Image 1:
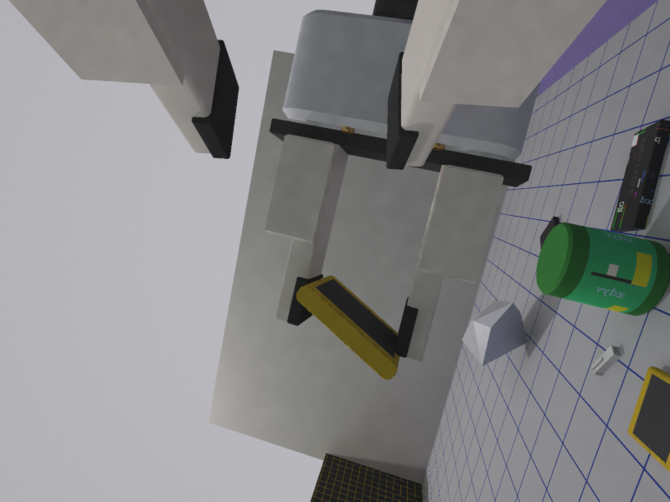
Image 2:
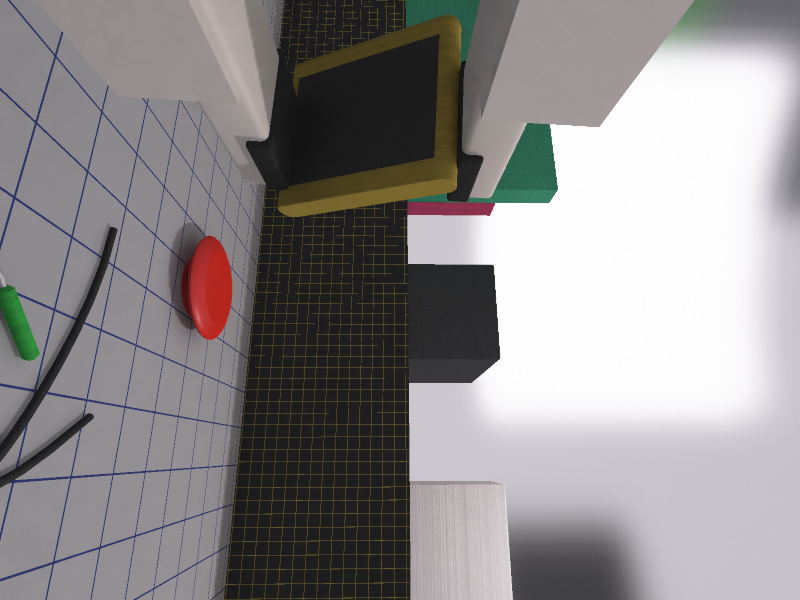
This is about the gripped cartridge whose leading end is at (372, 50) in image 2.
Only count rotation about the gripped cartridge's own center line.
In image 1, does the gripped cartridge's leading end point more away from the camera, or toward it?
toward

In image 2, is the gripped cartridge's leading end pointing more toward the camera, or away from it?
away

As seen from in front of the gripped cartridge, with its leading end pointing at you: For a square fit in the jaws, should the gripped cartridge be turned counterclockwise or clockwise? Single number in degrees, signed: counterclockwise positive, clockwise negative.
27
